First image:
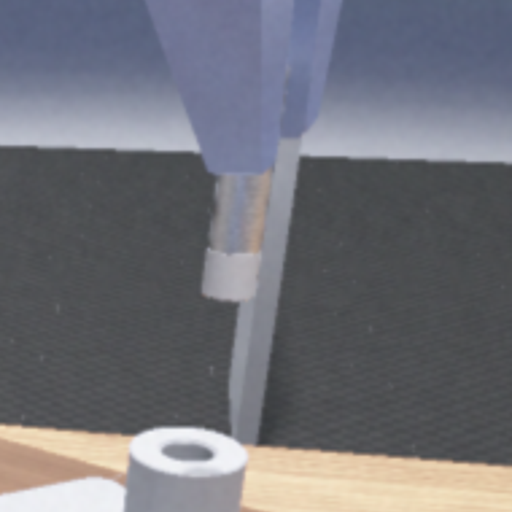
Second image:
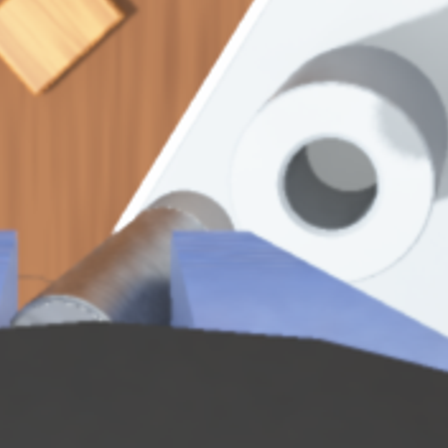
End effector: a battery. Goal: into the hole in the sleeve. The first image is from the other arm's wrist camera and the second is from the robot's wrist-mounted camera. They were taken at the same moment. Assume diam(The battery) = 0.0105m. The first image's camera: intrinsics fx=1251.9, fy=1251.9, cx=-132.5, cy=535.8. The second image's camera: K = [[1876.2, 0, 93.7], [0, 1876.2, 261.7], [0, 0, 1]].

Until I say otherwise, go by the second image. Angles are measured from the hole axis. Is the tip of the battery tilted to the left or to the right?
The tip is tilted to the right.

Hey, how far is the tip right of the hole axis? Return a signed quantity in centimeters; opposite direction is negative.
-1.1

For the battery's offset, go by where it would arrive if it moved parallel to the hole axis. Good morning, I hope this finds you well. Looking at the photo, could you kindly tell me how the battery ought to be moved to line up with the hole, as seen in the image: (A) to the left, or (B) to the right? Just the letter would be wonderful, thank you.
B
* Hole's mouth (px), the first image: x=188, y=450
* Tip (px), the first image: x=227, y=295
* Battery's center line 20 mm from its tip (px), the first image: x=242, y=194
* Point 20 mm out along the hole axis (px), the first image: x=199, y=358
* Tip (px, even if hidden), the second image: x=187, y=239
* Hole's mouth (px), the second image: x=330, y=185
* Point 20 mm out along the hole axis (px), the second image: x=310, y=221
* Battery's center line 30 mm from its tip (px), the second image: x=108, y=314
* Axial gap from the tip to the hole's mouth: 3.0 cm
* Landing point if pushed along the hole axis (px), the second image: x=233, y=182
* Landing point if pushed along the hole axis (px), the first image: x=210, y=432
